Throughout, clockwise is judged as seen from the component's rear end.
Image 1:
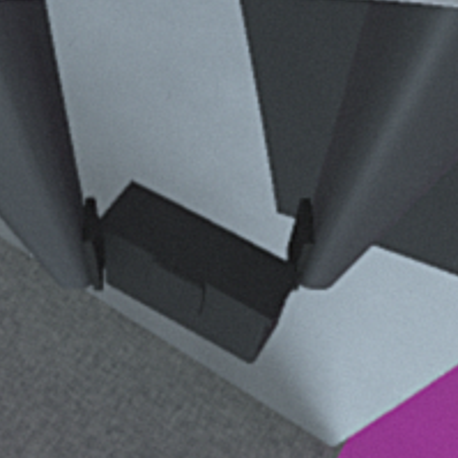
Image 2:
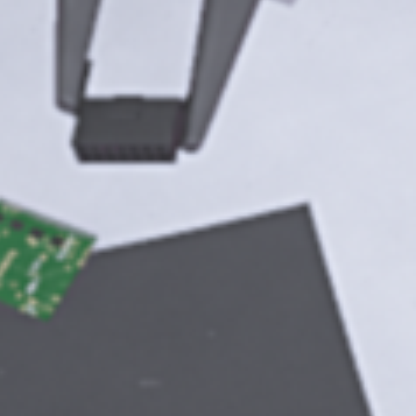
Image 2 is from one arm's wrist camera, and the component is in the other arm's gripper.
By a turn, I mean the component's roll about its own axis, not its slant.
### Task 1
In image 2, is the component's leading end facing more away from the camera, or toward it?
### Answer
Toward
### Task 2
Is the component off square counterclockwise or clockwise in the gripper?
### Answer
Clockwise
